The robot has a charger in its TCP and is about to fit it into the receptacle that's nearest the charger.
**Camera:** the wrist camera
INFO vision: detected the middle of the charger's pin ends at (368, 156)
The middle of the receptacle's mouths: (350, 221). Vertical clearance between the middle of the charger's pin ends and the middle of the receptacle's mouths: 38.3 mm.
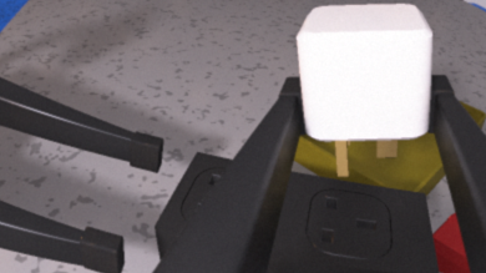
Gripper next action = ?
Tilt the charger's top 13° right, pivoting on its tip. Shift the charger 1.0 mm to the far side. Then slide it straight in.

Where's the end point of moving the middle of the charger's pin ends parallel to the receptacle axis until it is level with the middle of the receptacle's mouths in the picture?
(350, 223)

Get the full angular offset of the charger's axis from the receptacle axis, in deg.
13
